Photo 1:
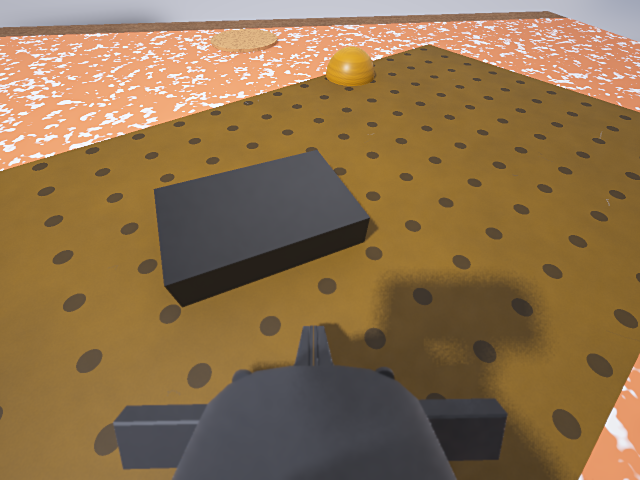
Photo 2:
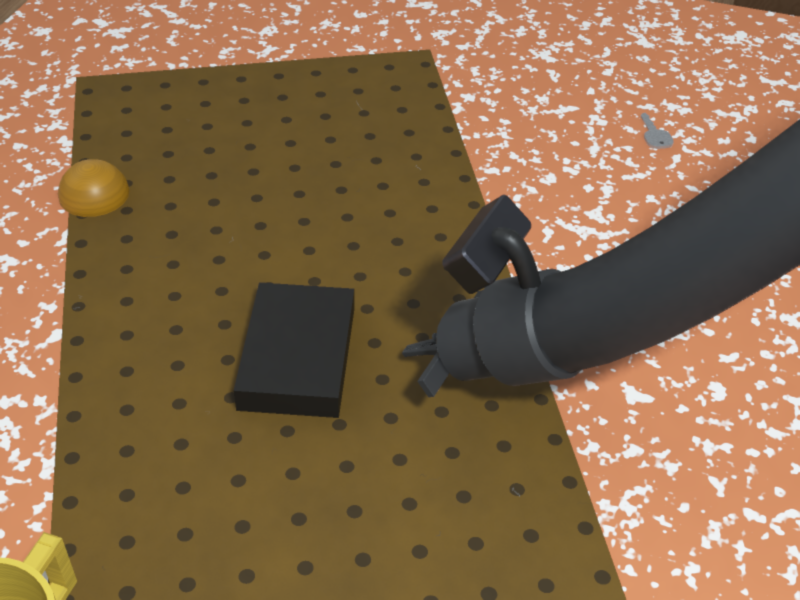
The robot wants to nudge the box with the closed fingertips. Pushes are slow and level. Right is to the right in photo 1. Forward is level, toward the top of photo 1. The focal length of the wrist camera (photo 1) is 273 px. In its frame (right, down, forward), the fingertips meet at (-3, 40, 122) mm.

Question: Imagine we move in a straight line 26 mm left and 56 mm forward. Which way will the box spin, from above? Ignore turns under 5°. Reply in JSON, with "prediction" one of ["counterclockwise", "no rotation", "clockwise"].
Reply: {"prediction": "no rotation"}
